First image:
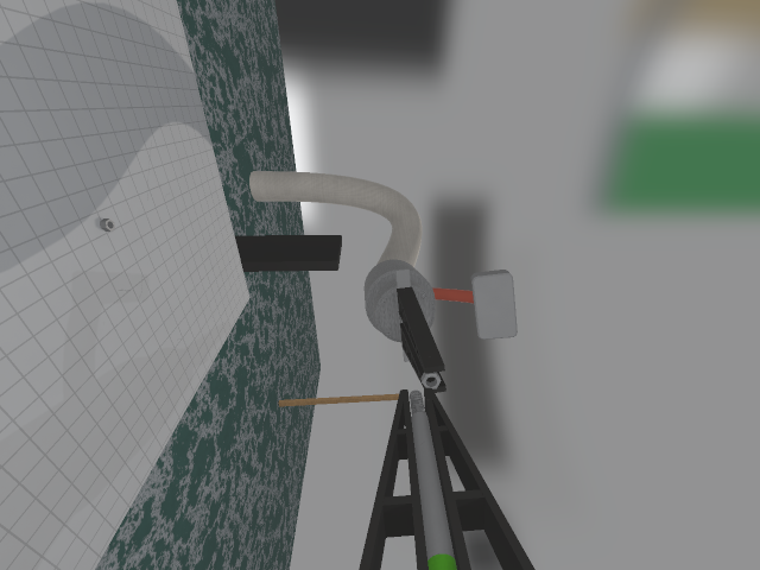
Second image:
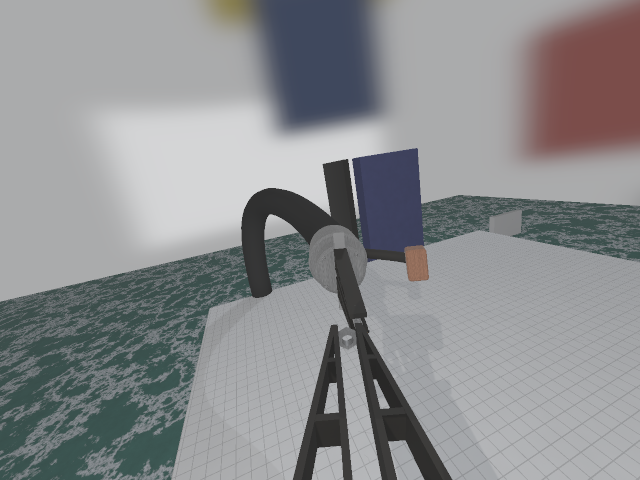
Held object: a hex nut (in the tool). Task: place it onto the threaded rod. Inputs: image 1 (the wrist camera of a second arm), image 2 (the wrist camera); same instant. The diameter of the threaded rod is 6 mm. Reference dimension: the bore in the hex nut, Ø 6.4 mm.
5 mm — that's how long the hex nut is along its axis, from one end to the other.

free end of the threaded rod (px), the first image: (415,395)
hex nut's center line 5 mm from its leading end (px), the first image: (430,377)
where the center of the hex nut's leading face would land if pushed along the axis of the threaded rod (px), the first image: (439,412)

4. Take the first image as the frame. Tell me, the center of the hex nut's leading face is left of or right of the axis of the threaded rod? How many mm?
9.4 mm right

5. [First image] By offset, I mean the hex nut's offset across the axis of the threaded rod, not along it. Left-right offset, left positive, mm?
-9.4 mm
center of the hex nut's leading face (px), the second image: (346,335)
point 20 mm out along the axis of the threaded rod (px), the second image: (364,344)
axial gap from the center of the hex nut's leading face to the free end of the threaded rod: 26.0 mm
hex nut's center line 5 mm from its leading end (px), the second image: (347,340)

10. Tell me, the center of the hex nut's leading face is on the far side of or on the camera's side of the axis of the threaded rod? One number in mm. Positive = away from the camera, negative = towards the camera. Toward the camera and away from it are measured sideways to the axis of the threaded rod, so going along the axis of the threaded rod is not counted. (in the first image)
12.2

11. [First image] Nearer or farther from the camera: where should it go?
nearer
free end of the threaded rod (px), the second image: (359,326)
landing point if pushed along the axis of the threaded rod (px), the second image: (341,313)

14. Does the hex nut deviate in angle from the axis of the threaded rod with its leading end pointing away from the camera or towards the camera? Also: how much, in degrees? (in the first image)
2.3 degrees towards
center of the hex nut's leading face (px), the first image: (431,381)
